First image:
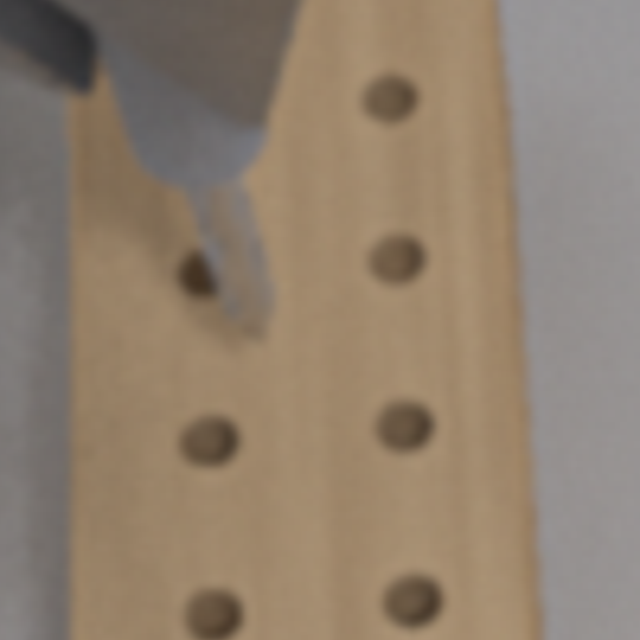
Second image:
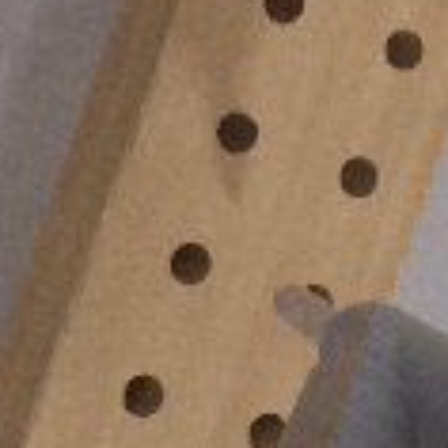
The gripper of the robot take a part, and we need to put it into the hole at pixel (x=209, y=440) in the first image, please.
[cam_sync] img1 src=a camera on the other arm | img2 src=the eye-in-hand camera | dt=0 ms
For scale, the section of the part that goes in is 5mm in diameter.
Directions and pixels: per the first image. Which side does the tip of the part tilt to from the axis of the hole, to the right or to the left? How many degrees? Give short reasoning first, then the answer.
Tip at [262, 343]
30 mm back along its center line: [205, 150]
If it were straight, that would be at [207, 146]
The difference has a component of 3.0 px to the left
At about 12.01 px/mm, that's 3.0 / 12.01 = 0.2 mm
Its rear end leans asin(0.2 / 30) = 0° that way
Answer: 0 deg
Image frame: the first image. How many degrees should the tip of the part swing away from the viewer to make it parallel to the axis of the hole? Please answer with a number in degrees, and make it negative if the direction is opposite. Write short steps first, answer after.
If it were straight, the part would be seen about 33° from end-on
It's seen about 33° from end-on
Its rear end leans 33 - 33 = 0°
Answer: 0
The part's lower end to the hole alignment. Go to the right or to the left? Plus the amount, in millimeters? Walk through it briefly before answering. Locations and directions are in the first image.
Tip at [262, 343], hole at [209, 440]
Gap along the axis ≈ 14.6 mm
Pushed straight in, it lands at [285, 425]
Its miss has a component of 76.7 px to the right
Scale that way ≈ 10.28 px/mm
Offset = 76.7 / 10.28 = 7.5 mm
Answer: left, 7.5 mm
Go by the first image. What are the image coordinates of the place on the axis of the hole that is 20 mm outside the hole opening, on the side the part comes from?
[172, 327]
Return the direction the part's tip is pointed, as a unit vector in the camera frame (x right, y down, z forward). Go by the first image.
[0.03, 0.32, 0.95]
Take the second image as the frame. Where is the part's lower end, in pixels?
[275, 292]
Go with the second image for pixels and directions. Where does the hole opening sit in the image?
[190, 264]
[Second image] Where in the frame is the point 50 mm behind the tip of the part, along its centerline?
[434, 397]
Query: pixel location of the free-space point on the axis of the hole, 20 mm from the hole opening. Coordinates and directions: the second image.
[232, 291]
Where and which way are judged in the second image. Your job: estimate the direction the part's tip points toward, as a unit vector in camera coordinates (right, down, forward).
[-0.25, -0.06, 0.97]
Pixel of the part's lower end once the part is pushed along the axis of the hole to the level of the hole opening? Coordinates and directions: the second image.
[242, 272]
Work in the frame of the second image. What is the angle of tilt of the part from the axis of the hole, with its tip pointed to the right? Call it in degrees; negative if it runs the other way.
1
